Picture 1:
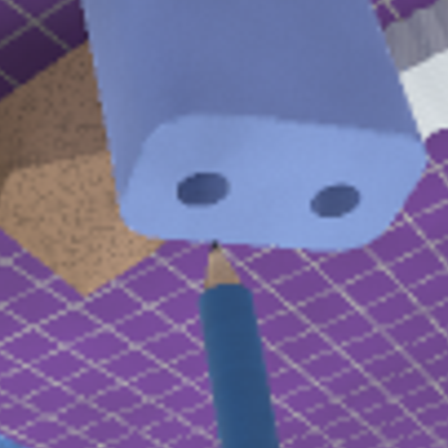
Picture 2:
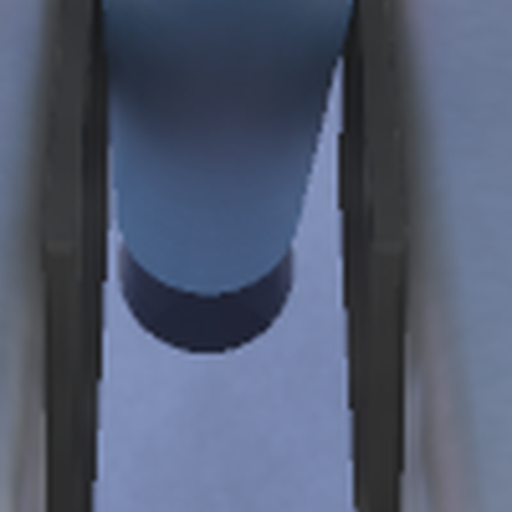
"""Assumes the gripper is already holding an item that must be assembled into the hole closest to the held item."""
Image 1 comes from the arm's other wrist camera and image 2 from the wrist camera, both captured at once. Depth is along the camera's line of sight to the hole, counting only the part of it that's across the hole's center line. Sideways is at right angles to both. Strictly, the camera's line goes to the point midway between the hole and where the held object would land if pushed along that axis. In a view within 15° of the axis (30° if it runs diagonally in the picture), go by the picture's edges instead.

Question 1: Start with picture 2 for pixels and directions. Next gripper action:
It's lined up and straight, so slide it straight in.
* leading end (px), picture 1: (214, 242)
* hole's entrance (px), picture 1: (203, 189)
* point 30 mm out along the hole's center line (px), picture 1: (233, 348)
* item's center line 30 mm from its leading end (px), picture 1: (243, 406)
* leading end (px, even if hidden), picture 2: (205, 232)
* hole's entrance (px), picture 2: (206, 265)
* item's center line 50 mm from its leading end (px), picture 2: (221, 53)
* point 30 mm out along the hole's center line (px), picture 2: (203, 157)
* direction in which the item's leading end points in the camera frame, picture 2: [-0.02, 0.24, 0.97]
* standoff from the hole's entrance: 10.6 mm
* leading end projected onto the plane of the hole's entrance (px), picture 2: (206, 267)
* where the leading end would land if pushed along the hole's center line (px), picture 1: (203, 189)
